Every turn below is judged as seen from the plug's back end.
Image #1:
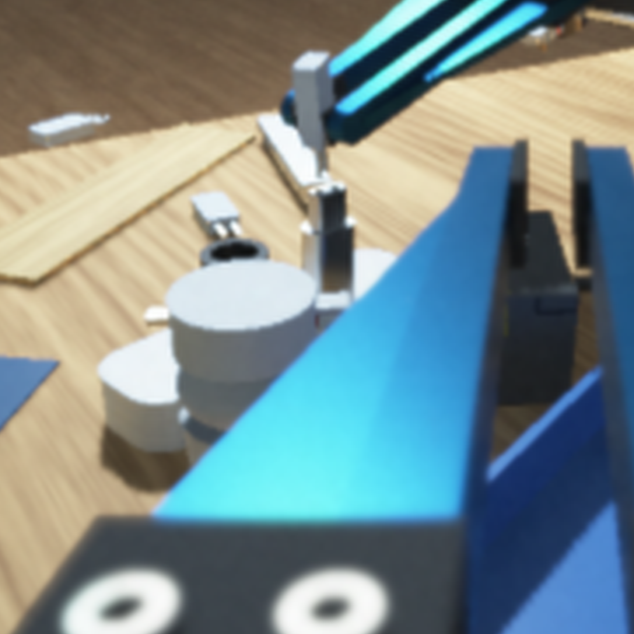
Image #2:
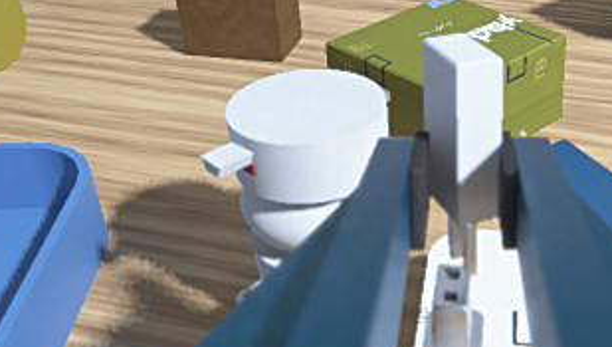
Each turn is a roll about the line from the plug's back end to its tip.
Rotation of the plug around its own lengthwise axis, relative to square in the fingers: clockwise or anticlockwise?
Anticlockwise
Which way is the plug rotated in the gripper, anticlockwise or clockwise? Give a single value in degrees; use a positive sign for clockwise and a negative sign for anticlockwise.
-25
